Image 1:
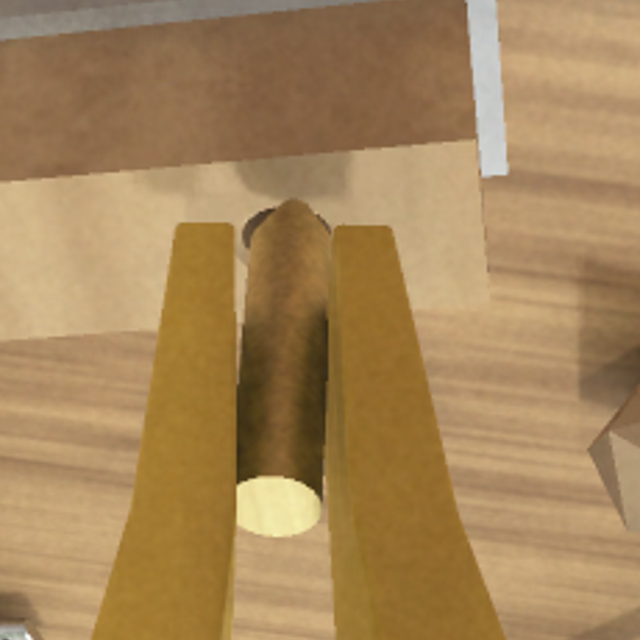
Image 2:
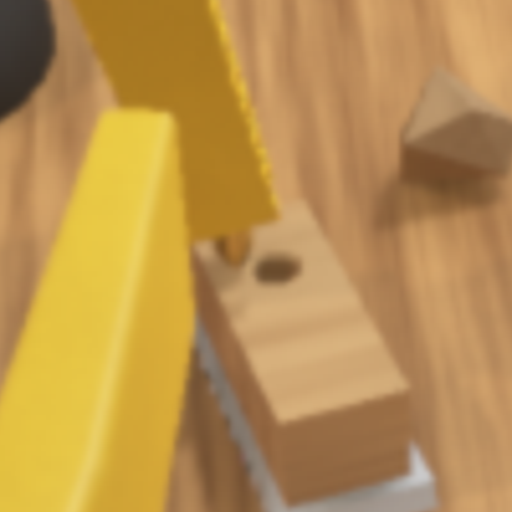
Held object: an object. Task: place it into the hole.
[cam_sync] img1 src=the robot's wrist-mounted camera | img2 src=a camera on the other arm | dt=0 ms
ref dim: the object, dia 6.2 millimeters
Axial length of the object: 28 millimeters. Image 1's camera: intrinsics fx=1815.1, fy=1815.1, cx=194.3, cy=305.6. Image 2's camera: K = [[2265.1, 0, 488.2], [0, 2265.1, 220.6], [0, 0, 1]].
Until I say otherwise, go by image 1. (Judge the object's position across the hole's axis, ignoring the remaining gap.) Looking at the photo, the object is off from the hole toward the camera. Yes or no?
Yes
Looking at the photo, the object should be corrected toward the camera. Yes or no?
No
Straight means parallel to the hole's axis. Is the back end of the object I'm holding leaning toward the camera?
Yes.
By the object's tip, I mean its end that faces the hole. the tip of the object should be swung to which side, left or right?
left
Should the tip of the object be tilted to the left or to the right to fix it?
The tip should be tilted to the left.
